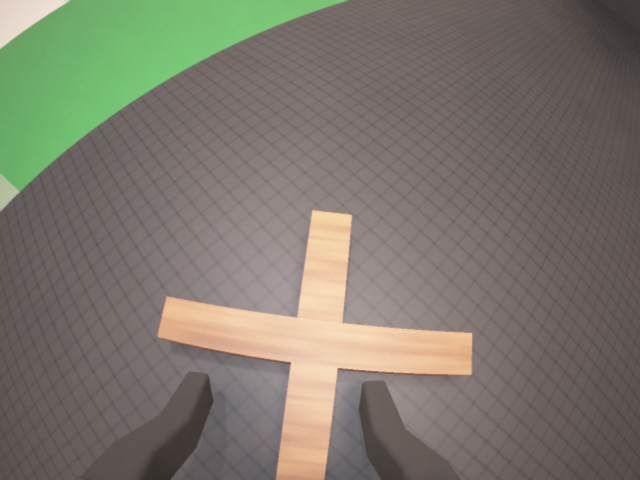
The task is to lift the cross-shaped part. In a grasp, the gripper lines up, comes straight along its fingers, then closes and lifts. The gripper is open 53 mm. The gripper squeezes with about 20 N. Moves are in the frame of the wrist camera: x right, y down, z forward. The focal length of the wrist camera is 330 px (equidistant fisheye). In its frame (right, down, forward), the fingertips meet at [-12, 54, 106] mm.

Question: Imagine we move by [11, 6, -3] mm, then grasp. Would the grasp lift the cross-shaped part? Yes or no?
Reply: Yes

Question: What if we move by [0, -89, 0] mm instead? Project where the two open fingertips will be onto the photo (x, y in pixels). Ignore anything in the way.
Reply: [207, 136] and [362, 139]

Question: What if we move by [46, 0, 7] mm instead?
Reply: [339, 386] and [471, 378]
